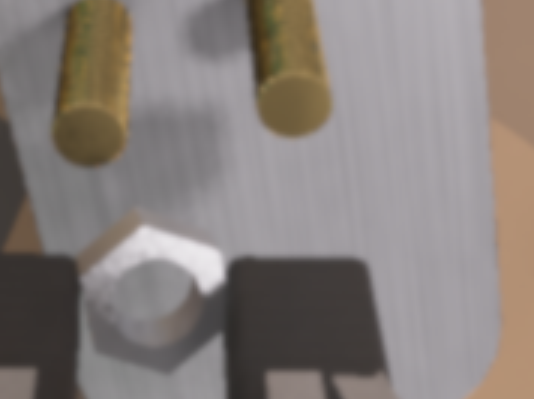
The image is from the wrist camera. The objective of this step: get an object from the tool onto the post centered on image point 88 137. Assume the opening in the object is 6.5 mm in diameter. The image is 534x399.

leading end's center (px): (147, 277)
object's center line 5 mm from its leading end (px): (156, 301)
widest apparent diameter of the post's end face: 76 px
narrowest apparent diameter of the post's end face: 65 px
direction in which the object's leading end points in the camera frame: [-0.16, -0.27, 0.95]
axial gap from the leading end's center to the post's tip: 11 mm
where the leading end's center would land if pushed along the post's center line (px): (149, 196)
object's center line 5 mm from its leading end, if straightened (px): (146, 320)
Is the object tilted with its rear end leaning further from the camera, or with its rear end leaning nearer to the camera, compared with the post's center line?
nearer
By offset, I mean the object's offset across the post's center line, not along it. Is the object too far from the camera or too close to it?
Too far from the camera, by 5 mm.
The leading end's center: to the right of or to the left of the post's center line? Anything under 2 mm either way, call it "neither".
right
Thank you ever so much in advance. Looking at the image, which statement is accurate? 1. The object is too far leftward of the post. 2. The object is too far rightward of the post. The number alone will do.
2
